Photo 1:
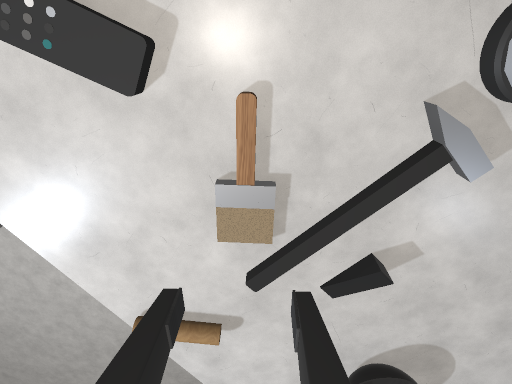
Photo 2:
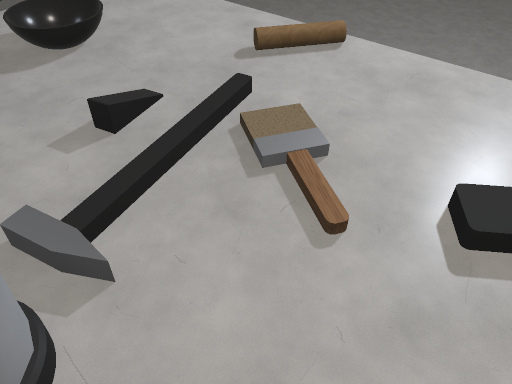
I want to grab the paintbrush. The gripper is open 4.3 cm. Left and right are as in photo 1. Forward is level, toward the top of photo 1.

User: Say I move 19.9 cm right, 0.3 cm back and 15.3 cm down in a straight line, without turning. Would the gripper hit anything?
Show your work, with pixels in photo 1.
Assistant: Path of the gripper's tip: (237, 299) to (481, 170)
Height above the table: 18.7 cm to 3.4 cm
Nothing is in the way.
Answer: No
